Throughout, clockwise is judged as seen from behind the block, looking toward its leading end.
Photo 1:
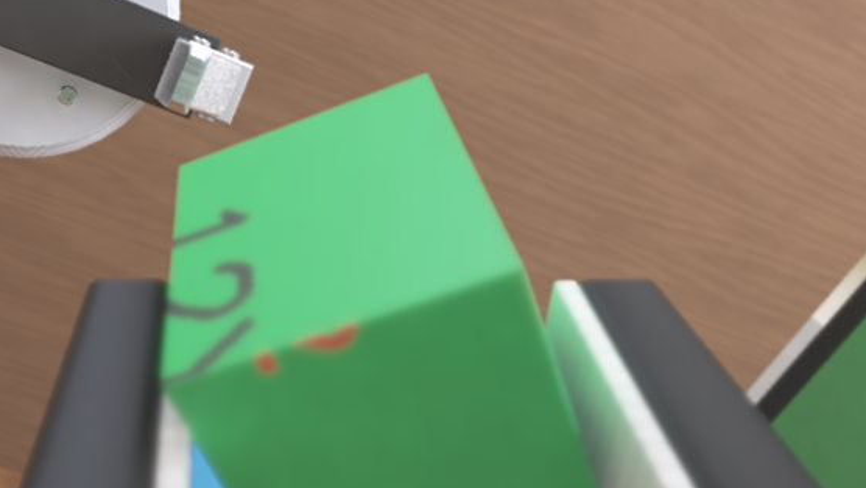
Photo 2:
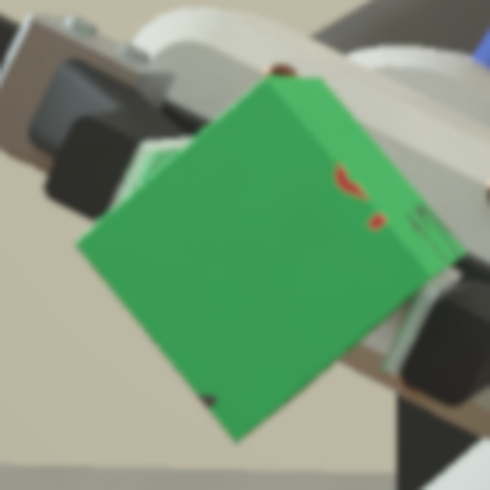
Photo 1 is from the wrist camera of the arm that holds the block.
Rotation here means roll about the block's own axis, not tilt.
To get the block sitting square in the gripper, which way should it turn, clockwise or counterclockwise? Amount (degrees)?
clockwise, 23 degrees

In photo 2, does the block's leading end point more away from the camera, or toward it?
toward

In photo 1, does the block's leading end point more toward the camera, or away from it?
away
